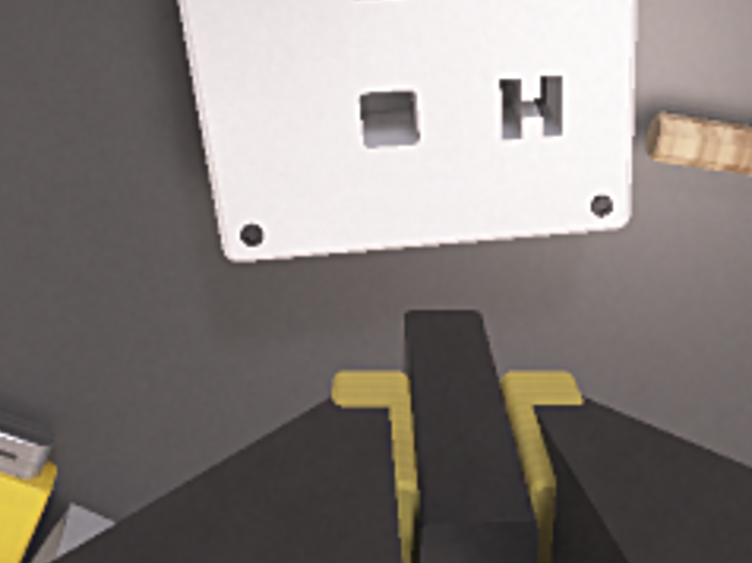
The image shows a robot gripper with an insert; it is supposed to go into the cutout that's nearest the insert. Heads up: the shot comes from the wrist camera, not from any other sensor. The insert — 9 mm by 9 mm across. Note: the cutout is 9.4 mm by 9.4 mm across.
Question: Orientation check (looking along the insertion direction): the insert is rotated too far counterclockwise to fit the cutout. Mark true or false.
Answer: False
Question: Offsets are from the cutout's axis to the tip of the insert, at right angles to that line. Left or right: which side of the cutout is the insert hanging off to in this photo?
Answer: right
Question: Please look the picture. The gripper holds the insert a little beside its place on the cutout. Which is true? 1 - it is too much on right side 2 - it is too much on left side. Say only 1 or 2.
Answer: 1
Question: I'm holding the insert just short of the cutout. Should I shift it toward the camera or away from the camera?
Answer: I should shift it toward the camera.
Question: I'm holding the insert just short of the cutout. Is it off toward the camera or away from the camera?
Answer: It's off away from the camera.
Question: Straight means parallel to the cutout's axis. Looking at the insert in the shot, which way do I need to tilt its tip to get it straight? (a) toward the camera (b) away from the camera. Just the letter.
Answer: a
